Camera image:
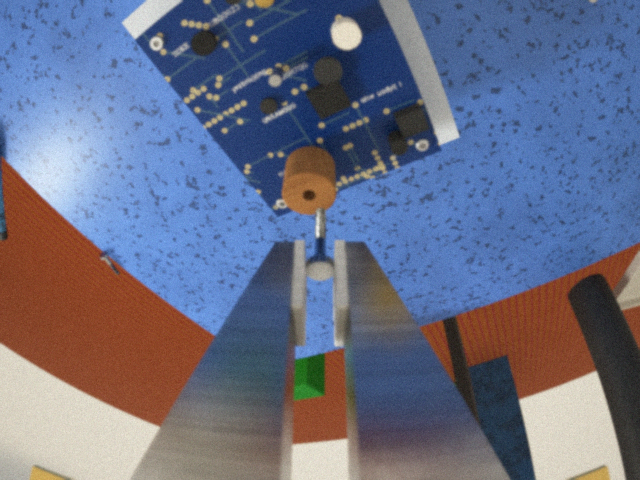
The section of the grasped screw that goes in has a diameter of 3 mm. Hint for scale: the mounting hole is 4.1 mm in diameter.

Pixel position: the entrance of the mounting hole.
x=309, y=195

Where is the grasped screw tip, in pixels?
x=320, y=211

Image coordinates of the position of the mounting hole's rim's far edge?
x=309, y=200

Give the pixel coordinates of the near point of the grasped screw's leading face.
x=320, y=207

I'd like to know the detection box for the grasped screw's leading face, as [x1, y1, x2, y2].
[315, 207, 325, 215]

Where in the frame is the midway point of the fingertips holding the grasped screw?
x=320, y=263

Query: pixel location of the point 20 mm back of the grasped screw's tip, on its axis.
x=320, y=263

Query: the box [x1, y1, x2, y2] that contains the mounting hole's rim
[302, 189, 316, 200]

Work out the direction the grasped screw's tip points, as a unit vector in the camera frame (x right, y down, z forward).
[0.01, -0.70, 0.71]

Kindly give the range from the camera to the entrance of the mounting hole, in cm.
10.6 cm

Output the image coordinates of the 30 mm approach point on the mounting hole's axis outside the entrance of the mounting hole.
x=306, y=274

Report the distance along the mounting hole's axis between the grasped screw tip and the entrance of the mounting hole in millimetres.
6.1 mm

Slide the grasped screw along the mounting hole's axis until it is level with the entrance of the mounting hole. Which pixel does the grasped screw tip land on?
x=320, y=198

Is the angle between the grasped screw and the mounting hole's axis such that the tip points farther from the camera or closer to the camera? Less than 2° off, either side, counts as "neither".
neither

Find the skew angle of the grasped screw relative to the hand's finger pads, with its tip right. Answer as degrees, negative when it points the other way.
0

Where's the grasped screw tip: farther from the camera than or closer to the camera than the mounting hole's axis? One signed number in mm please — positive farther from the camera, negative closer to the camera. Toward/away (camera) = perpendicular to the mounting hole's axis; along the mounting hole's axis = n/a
1.0

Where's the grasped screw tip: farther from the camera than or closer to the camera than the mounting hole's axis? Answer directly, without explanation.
farther

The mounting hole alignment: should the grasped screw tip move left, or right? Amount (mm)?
left, 3.4 mm

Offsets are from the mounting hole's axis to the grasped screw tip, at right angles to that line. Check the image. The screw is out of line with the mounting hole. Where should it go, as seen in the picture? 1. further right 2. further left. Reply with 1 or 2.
2
